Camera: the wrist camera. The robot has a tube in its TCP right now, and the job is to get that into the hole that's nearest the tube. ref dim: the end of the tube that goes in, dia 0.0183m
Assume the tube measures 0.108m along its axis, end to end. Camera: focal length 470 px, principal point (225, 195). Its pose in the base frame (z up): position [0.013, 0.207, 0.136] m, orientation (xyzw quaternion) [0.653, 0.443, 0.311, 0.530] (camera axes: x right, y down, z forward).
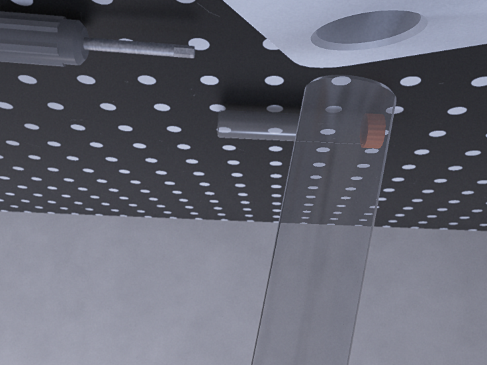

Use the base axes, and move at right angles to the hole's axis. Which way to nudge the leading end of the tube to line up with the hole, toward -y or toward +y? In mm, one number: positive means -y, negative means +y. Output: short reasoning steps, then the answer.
Move to the right ≈ 3.8 mm, along [0.13, 0.99, -0.04]
Move further from the camera ≈ 0.5 mm, along [0.96, -0.14, -0.26]
y: 3.8 × 0.99 + 0.5 × -0.14 = 3.7 mm
Answer: -3.7

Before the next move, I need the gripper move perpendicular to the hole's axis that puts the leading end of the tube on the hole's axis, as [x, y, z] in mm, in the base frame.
[1.0, 3.7, -0.3]

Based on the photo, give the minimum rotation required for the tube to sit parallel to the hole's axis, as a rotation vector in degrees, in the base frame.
[-11, 10, 3]

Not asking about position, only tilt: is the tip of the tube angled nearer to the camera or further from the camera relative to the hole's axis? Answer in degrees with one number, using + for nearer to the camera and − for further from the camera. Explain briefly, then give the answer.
If it were straight, the tube would be seen about 78° from end-on
It's seen about 70° from end-on
Its rear end leans 78 - 70 = 8° nearer to the camera, so its tip points further from the camera
Answer: -8

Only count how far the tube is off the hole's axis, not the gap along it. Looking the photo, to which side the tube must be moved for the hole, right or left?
Right

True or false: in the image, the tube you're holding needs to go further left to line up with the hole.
False

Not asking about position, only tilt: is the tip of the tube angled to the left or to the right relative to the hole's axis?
Right

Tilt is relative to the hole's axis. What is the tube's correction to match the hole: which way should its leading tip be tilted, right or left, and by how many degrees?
Left, 12 degrees

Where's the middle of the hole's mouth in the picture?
(367, 32)

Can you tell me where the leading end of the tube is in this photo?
(350, 90)

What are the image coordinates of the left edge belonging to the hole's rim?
(316, 39)

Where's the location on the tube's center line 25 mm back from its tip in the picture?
(327, 210)

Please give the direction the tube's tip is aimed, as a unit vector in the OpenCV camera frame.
[0.20, -0.97, 0.09]

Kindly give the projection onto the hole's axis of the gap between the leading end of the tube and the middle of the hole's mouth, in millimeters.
11.5

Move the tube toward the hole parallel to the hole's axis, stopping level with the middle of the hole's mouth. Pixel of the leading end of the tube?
(347, 34)
